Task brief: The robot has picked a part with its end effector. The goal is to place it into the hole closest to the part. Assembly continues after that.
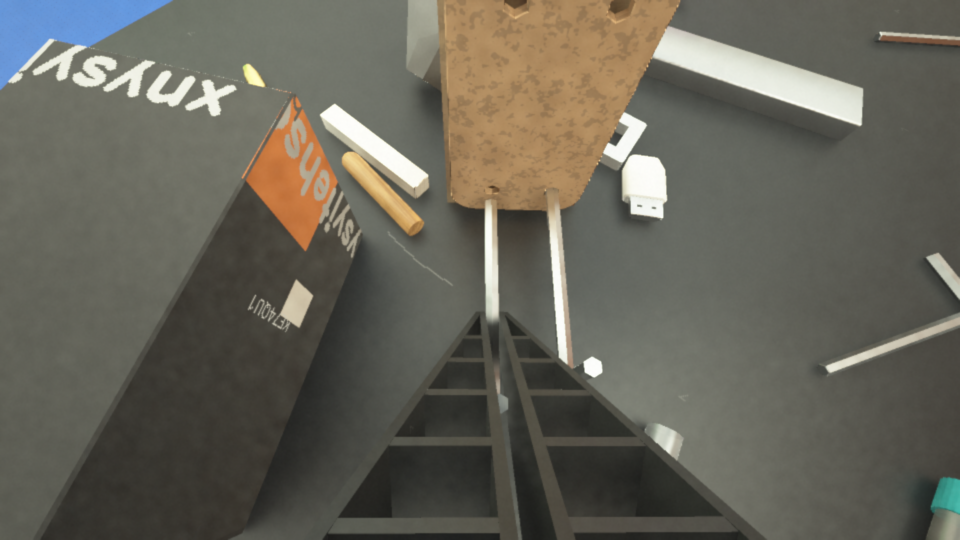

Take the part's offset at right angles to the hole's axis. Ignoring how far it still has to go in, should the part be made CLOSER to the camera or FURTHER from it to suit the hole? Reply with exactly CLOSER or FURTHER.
CLOSER

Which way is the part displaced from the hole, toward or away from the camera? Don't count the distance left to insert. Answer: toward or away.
away
